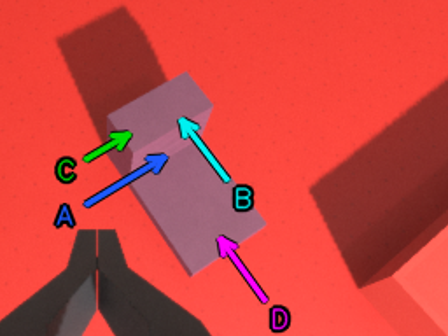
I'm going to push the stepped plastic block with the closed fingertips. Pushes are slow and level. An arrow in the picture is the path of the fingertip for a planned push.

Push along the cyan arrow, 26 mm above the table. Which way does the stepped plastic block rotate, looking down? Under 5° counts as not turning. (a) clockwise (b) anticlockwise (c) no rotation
b
